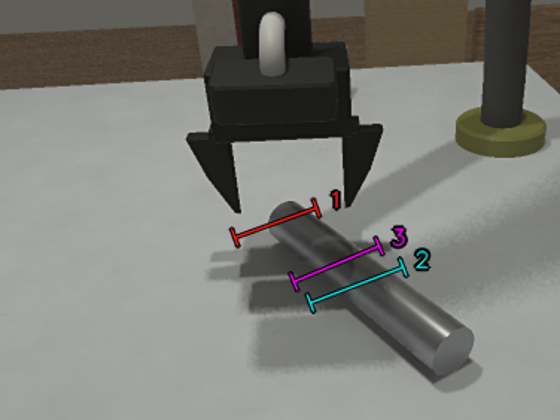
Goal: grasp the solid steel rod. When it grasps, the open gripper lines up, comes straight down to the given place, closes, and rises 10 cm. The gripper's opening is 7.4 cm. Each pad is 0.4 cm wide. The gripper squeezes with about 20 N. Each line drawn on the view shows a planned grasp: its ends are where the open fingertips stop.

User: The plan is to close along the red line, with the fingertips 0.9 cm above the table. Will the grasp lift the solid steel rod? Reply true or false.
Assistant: false
